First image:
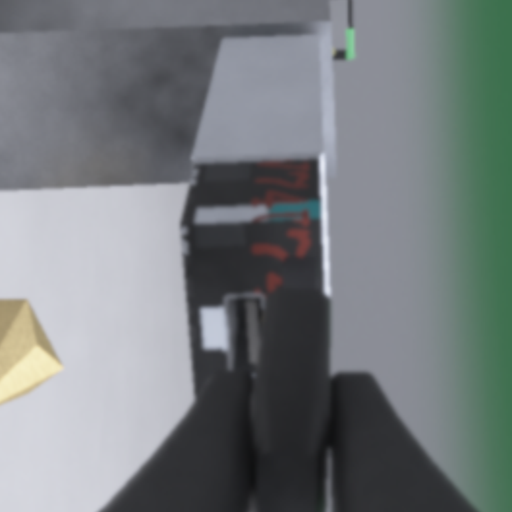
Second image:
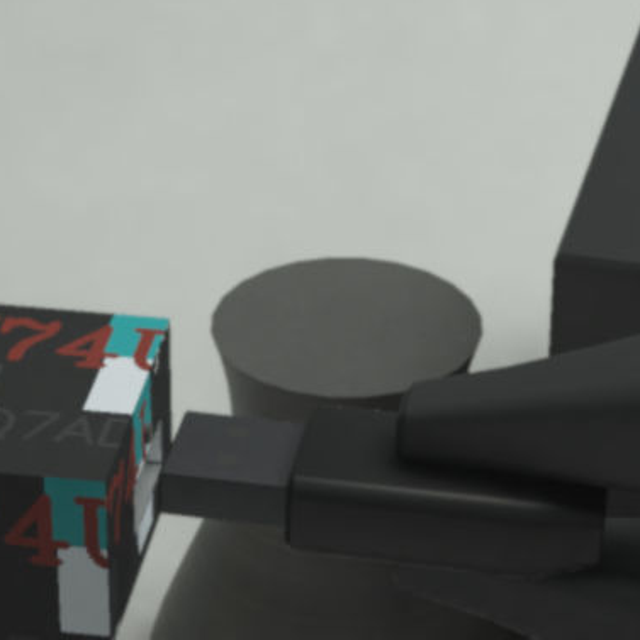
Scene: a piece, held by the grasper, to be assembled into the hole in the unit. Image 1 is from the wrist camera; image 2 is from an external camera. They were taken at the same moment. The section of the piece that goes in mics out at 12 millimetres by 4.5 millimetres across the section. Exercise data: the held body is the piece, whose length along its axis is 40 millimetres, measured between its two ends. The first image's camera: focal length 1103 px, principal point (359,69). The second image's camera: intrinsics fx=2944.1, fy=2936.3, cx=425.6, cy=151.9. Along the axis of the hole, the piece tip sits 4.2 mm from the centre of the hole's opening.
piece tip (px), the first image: (300,296)
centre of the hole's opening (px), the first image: (246,336)
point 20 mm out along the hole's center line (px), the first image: (238,425)
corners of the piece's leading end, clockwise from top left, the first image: (283,255), (318,256), (315,336), (282,335)
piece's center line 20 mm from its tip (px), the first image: (294,382)
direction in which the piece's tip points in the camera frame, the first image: [-0.02, -0.30, 0.95]
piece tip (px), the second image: (171,460)
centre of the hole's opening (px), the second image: (147,478)
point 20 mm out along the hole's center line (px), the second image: (352,496)
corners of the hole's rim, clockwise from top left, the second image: (160,423), (161,464), (134,534), (133,493)
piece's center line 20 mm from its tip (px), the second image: (384,485)
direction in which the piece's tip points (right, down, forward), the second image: [-0.99, -0.10, 0.09]
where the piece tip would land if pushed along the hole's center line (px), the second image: (127,456)
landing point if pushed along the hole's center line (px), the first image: (300,280)
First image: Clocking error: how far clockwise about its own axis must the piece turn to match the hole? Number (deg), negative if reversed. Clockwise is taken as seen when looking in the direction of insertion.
-4
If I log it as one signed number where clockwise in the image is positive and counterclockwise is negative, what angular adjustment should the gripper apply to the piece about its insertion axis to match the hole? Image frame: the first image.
-4°
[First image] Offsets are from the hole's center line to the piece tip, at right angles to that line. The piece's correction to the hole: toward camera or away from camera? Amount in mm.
Away from camera, 8.9 mm.
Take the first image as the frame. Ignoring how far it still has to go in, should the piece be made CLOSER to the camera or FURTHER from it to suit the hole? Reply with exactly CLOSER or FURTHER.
FURTHER
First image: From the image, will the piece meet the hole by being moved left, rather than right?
Yes
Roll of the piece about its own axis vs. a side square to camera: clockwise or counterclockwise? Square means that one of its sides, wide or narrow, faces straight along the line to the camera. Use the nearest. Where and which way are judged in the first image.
counterclockwise
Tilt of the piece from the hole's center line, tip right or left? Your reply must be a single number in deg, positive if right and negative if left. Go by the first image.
+2
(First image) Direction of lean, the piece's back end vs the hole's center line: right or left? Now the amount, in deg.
2° left
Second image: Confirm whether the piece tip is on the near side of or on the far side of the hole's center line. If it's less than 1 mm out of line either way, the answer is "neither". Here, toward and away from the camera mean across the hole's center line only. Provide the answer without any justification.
near side
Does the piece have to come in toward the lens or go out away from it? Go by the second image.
out
